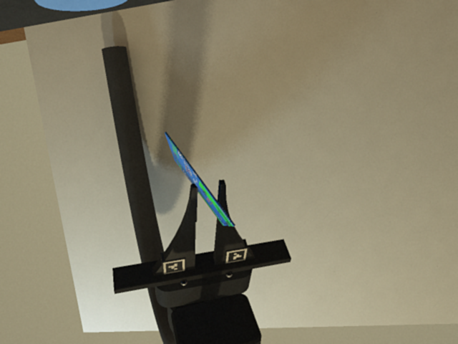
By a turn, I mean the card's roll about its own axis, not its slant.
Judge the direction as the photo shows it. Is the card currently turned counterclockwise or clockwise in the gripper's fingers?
counterclockwise

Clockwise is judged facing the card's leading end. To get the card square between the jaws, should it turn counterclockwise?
no
